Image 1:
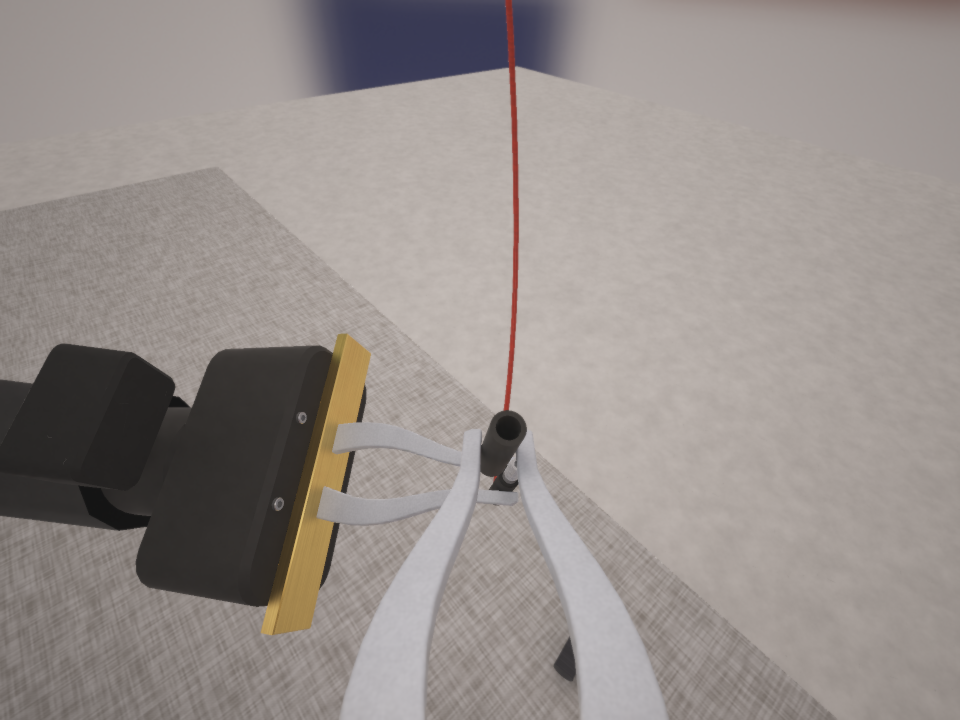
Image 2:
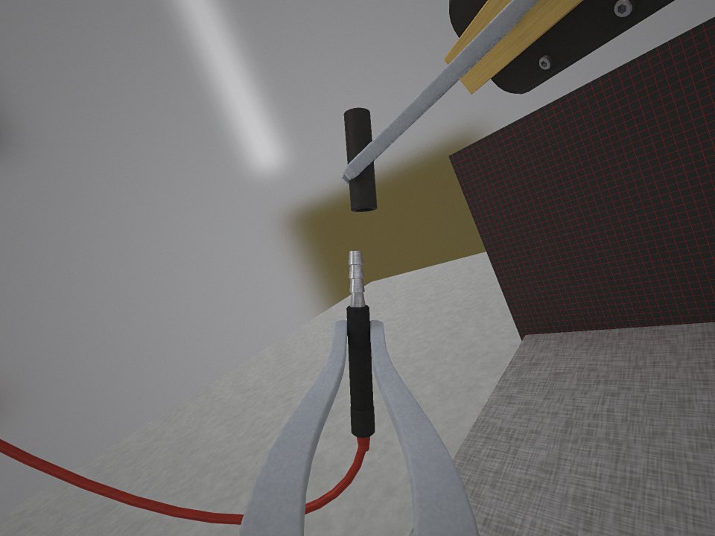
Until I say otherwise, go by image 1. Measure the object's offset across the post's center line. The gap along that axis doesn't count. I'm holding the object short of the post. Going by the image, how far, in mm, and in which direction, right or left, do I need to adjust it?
10 mm, right

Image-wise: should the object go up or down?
Up

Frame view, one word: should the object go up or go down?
up

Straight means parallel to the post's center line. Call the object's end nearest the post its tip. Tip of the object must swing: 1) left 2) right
2

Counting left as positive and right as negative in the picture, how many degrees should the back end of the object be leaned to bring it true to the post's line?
2°

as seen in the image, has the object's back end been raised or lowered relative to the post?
it's been raised.

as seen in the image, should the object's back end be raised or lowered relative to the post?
it should be lowered.

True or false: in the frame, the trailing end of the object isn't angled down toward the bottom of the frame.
True
